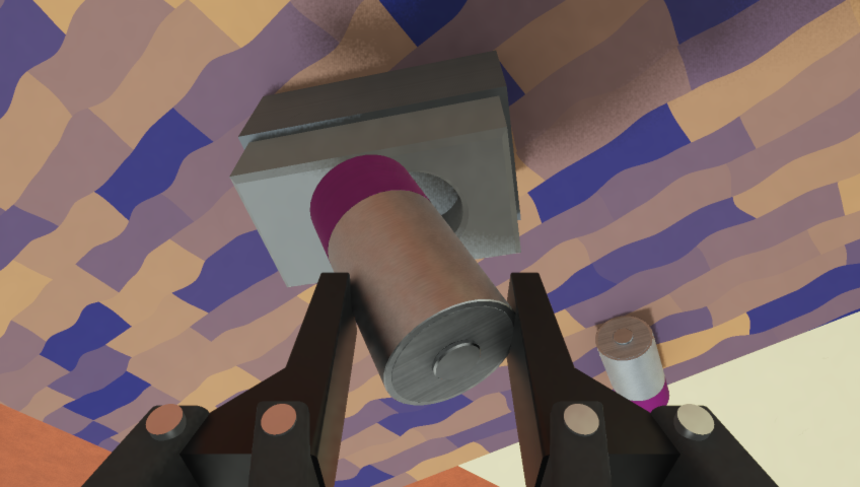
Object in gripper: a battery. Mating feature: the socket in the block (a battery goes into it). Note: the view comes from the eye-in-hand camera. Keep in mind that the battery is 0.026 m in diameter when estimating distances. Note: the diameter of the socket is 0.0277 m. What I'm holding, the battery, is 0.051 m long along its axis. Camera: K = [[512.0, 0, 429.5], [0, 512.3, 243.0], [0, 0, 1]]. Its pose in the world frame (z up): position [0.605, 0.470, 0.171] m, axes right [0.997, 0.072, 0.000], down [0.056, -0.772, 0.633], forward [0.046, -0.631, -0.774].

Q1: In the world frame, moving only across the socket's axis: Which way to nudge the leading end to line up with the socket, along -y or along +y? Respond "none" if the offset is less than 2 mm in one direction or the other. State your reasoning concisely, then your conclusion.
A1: Move right ≈ 14.0 mm, along [1.00, -0.06, 0.00]
Move to the far side ≈ 15.4 mm, along [-0.06, -1.00, 0.00]
y: 14.0 × -0.06 + 15.4 × -1.0 = -16.2 mm
=> -y

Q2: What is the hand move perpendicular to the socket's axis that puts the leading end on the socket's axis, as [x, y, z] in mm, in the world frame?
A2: [13.1, -16.1, 0.0]

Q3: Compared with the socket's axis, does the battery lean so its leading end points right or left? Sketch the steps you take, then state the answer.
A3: Leading end at x=363, y=202
50 mm back along its center line: x=454, y=357
If it were straight, that would be at x=332, y=374
The difference has a component of 120.4 px right
At about 5.91 px/mm, that's 120.4 / 5.91 = 20.4 mm
Its tail end leans asin(20.4 / 50) = 24° that way, so its leading end points left
=> left

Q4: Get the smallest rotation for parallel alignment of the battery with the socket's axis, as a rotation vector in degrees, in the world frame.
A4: [1, -24, 0]

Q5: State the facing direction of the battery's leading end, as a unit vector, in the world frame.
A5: [-0.41, -0.01, -0.91]

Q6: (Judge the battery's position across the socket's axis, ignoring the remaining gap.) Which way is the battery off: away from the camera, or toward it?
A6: toward

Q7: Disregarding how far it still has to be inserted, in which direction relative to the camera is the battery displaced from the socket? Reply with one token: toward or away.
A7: toward

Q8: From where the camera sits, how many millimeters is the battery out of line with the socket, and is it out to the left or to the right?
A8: 14.0 mm, to the left

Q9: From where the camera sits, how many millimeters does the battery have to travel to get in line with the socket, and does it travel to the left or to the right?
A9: 14.0 mm, to the right

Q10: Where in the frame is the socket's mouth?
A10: x=415, y=216

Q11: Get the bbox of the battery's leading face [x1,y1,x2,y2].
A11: [309, 153, 412, 245]

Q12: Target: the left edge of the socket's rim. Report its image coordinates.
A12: x=367, y=211

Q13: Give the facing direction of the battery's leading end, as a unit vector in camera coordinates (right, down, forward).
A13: [-0.41, -0.59, 0.69]

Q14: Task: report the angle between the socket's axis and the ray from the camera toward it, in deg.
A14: 36

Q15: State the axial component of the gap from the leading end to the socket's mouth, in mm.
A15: 17.6

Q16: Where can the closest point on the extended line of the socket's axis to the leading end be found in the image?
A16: x=414, y=255

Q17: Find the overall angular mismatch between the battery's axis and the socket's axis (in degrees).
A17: 24
